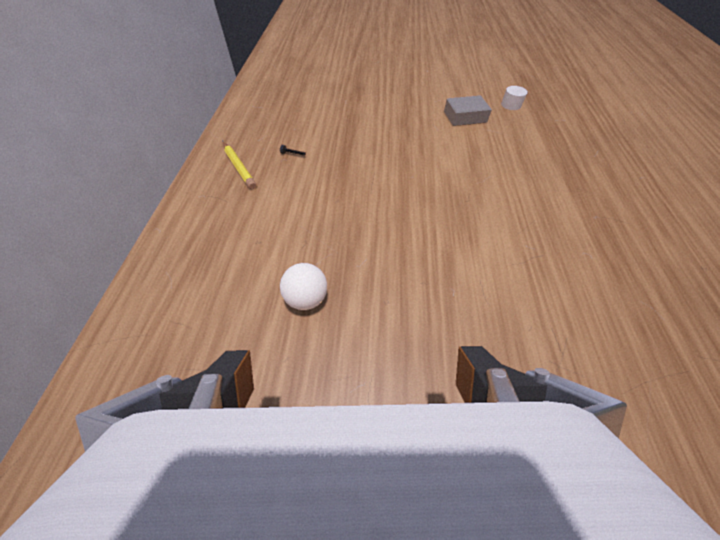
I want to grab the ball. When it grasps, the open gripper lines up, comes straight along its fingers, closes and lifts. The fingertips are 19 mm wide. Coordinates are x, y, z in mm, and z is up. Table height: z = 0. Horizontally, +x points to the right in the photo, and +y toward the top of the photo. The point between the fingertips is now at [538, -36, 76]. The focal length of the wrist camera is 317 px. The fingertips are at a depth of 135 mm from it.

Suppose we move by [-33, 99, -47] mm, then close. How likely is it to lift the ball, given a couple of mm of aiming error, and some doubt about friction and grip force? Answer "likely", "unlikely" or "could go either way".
unlikely

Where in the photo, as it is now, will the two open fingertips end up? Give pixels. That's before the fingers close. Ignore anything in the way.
[250, 252] and [370, 250]
